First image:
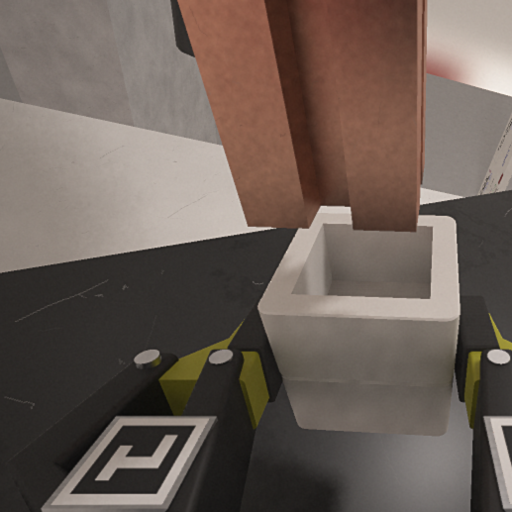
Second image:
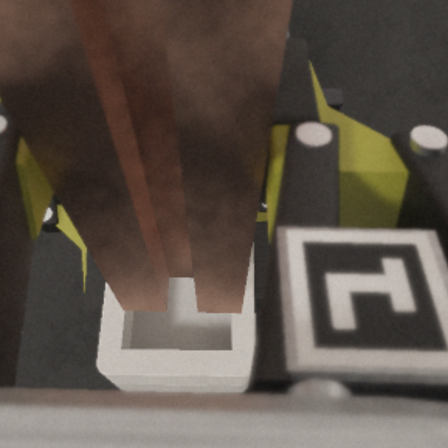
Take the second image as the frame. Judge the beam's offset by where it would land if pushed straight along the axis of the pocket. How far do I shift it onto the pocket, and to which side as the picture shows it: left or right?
2 mm to the left

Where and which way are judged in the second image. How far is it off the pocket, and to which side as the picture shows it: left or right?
2 mm to the right

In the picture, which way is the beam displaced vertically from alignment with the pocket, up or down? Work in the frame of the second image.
Up

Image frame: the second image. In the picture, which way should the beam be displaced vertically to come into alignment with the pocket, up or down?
Down

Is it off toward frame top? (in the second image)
Yes
